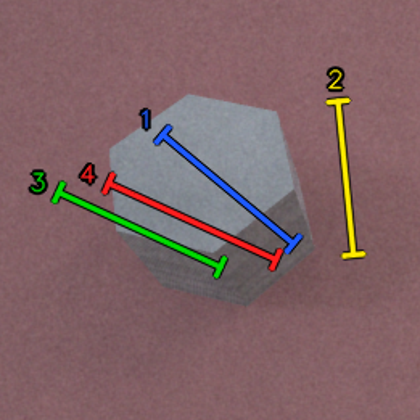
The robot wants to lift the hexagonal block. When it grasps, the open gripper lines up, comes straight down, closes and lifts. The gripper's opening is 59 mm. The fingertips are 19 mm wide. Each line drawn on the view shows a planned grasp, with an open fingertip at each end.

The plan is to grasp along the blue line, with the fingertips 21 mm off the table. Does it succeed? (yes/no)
yes
